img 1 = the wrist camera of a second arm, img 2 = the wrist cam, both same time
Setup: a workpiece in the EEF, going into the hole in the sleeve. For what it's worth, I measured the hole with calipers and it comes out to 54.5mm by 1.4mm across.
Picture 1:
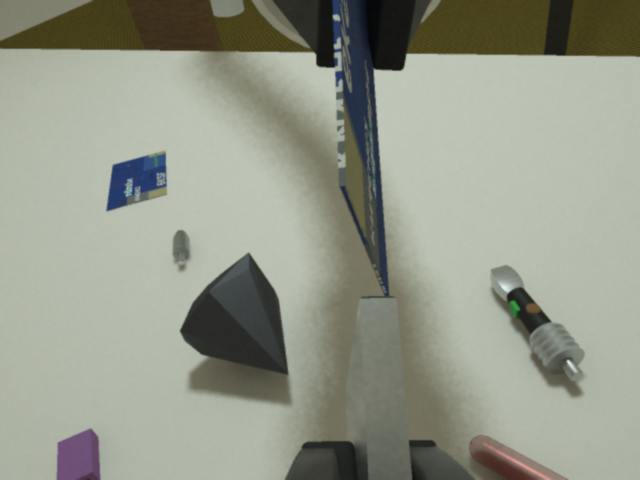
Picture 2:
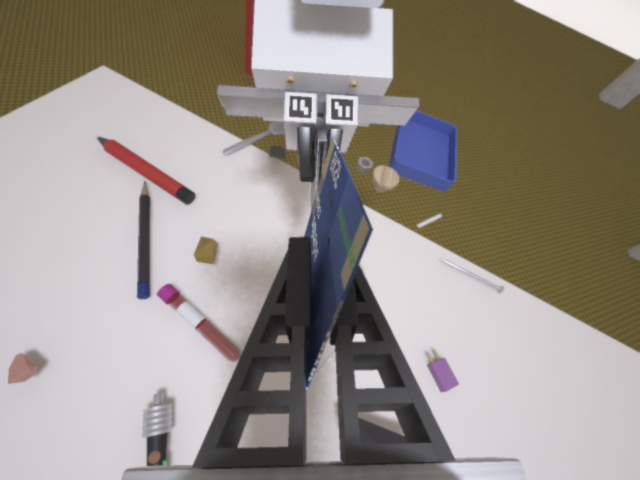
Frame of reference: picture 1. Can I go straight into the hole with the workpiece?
No. Tilt the workpiece's rear end 6 degrees to the far side, pivoting on its tip. Roll it 12 degrees counterclockwise, as seen from its rear end. Move the workpiece 2.4 mm left and 7.6 mm to the far side. Then slide it straight in.

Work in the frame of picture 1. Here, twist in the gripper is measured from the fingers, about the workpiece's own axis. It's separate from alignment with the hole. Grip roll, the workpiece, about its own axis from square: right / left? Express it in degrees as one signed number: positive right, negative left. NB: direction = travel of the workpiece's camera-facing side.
-16
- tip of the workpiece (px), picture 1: [371, 259]
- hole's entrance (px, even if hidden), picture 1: [363, 355]
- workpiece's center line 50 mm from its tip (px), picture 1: [358, 26]
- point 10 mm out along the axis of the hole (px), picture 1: [360, 298]
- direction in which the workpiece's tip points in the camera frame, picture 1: [0.02, 0.93, -0.37]
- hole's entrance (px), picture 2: [318, 193]
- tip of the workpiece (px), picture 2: [317, 192]
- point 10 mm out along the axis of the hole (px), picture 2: [319, 202]
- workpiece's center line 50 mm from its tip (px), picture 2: [323, 246]
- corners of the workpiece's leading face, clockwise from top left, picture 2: [331, 139], [333, 140], [305, 236], [303, 236]
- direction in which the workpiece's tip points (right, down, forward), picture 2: [-0.05, -0.51, 0.86]
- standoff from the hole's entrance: 14.1 mm
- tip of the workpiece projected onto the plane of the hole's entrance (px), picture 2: [316, 179]
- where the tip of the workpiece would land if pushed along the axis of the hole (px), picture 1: [377, 342]

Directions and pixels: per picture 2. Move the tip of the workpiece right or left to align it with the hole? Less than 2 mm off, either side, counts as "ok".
ok
